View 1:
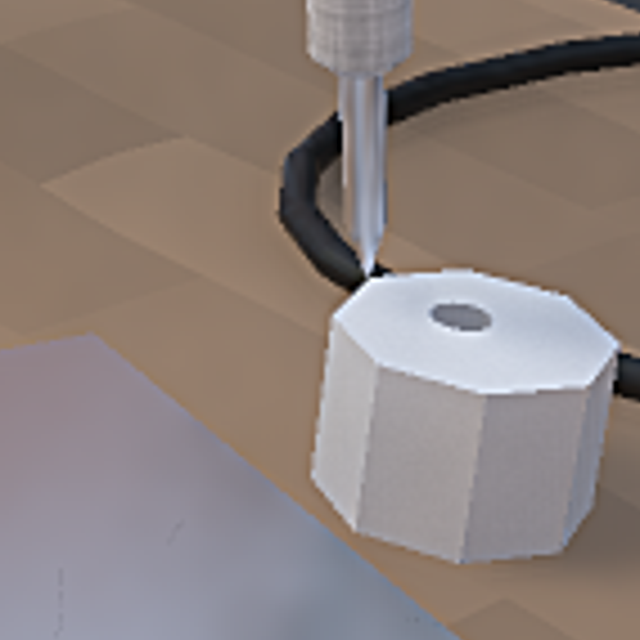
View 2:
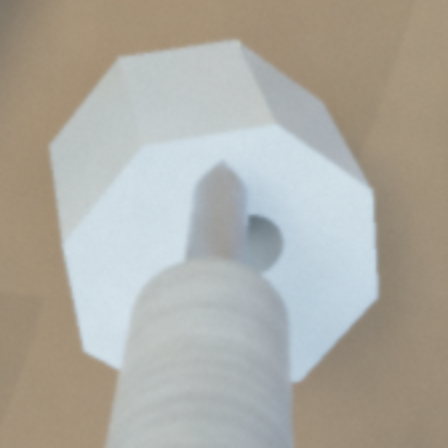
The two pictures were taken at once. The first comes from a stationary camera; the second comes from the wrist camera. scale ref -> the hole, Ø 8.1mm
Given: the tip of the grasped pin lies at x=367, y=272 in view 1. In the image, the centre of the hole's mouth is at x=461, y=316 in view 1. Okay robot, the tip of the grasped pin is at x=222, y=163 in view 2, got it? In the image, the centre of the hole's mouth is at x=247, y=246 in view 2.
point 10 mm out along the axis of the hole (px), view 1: x=472, y=247
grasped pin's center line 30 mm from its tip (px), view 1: x=361, y=72
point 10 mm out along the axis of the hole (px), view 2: x=265, y=294
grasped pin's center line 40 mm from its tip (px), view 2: x=206, y=371
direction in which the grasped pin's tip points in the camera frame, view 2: [-0.03, -0.47, 0.88]
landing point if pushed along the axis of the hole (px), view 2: x=217, y=147
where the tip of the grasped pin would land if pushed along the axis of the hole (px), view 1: x=364, y=297
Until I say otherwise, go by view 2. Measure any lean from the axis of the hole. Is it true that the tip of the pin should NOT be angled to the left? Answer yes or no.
no
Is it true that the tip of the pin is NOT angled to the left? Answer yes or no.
yes
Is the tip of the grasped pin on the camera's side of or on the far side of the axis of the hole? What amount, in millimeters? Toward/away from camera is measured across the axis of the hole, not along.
camera's side, 12.8 mm
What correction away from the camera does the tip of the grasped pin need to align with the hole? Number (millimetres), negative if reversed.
12.8
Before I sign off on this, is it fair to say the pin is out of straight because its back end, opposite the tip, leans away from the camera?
No
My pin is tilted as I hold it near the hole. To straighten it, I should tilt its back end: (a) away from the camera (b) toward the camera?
a
